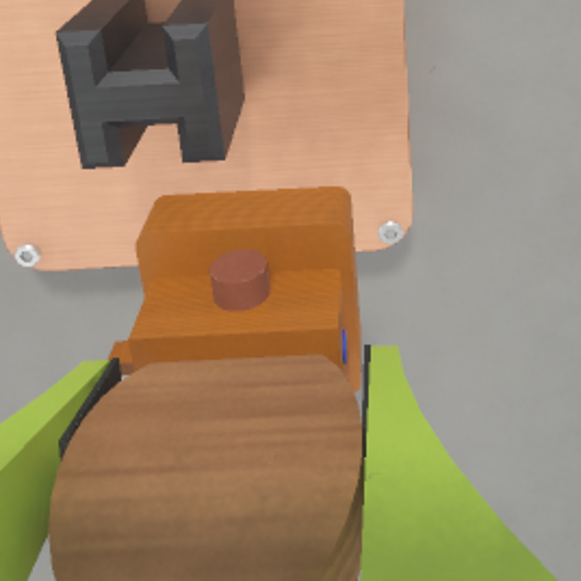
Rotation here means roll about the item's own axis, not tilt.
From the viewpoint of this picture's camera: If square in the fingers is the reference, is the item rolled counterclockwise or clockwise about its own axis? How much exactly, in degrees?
0 degrees
